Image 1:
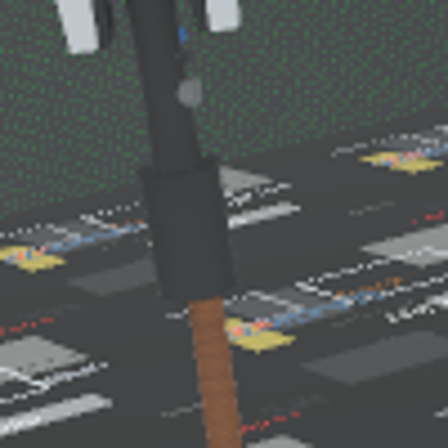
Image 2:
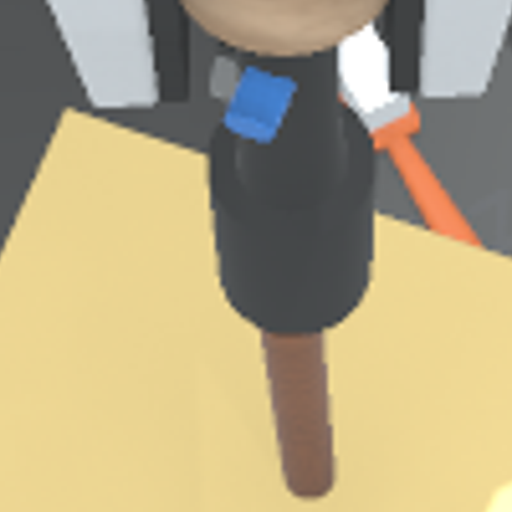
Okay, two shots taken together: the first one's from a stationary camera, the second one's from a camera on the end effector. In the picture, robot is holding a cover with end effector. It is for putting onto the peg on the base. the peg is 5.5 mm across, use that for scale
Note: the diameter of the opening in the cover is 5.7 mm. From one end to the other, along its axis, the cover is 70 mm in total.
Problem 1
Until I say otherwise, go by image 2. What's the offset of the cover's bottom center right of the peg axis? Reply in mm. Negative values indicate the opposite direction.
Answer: 1

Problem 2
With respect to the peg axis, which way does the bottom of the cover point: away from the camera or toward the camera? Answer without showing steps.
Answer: toward

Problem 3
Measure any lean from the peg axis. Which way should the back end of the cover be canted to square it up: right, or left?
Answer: It should be canted left.

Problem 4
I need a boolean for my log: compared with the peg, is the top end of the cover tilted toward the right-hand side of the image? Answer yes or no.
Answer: yes

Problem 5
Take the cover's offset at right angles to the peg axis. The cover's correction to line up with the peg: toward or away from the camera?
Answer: Toward

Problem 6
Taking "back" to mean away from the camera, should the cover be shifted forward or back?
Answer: forward
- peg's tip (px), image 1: [205, 296]
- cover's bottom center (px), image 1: [198, 289]
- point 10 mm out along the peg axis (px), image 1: [196, 235]
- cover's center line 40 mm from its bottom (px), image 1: [157, 44]
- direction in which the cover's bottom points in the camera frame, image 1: [0.16, 0.98, 0.12]
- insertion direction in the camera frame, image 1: [0.13, 0.99, 0.08]
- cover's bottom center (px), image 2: [295, 266]
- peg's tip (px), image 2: [289, 308]
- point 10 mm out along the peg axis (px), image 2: [284, 266]
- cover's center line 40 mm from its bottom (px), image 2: [287, 35]
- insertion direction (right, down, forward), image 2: [-0.01, 0.33, 0.94]
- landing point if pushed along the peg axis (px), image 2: [296, 275]
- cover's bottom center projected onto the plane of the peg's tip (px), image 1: [200, 302]

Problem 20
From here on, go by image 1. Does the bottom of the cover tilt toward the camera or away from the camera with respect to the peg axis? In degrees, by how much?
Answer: away, 3°

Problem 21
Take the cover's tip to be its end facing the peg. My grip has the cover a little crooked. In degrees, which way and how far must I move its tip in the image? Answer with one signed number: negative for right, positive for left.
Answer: 2°

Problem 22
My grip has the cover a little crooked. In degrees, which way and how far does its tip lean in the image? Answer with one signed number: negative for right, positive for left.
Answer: -2°
